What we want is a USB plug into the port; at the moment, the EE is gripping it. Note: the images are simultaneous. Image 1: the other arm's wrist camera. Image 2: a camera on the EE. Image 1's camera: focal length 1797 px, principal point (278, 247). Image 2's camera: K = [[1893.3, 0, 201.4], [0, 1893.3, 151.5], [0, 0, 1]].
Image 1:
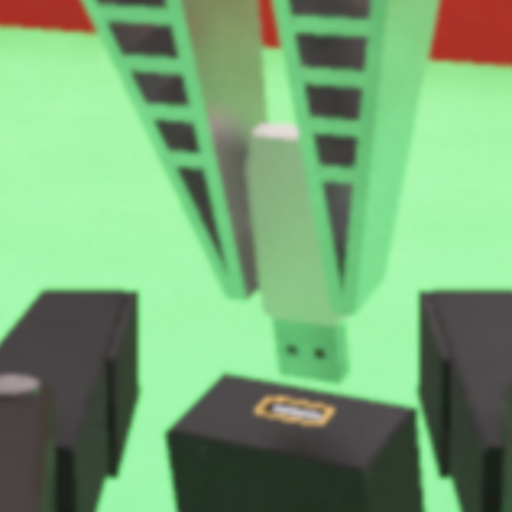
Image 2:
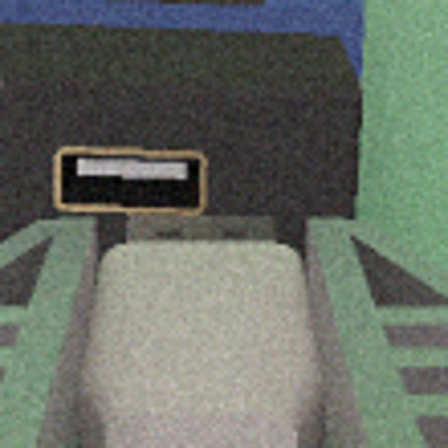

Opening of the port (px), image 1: (294, 410)
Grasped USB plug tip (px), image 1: (314, 374)
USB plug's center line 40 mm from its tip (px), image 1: (290, 161)
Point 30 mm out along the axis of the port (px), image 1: (277, 260)
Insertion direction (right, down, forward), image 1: [0.10, 0.89, 0.44]
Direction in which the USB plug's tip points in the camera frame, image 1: [0.11, 0.89, 0.44]
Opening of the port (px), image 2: (130, 181)
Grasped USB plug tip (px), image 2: (201, 241)
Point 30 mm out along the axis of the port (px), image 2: (116, 282)
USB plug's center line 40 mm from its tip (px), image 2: (202, 420)
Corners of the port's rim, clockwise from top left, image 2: (61, 152), (200, 157), (198, 209), (60, 204)
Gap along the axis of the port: 10.0 mm
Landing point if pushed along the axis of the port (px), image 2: (201, 209)
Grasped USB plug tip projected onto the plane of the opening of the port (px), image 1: (319, 423)
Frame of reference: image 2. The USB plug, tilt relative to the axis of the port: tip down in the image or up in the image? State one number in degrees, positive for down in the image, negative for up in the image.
0
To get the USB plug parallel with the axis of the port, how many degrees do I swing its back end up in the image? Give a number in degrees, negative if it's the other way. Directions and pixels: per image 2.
0
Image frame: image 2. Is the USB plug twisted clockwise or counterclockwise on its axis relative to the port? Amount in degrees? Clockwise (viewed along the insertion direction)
Counterclockwise, 2 degrees
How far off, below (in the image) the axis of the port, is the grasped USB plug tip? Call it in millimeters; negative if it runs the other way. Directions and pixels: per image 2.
2.6
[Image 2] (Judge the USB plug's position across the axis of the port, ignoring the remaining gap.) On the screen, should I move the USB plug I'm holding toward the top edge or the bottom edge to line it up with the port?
top
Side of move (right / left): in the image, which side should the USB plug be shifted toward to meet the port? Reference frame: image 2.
Left
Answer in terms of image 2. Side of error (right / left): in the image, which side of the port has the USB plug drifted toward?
Right
